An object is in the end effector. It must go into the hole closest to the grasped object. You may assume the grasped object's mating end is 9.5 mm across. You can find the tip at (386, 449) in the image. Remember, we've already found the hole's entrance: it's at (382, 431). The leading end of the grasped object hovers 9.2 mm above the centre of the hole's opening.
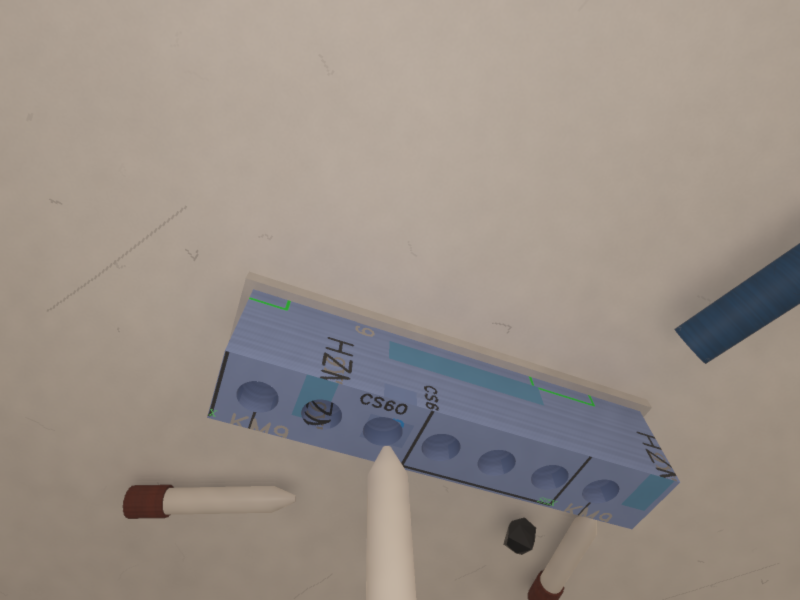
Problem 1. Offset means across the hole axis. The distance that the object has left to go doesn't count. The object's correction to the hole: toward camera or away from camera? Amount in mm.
Away from camera, 3.6 mm.
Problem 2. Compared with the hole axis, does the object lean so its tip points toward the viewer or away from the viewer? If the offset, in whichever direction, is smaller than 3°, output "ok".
ok
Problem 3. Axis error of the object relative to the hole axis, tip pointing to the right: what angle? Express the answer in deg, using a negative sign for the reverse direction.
-2.1
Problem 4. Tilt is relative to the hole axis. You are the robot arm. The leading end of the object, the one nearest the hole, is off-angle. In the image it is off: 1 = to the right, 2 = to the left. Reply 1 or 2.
2
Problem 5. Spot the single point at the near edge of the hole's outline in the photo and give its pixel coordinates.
(383, 417)
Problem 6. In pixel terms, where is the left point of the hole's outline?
(362, 431)
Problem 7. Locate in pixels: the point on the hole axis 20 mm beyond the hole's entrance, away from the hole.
(380, 495)
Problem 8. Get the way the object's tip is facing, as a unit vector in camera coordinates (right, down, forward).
[-0.04, -0.53, 0.85]
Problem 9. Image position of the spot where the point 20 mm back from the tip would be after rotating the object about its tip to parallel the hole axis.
(385, 520)
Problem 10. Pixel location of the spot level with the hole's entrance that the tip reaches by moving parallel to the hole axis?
(387, 422)
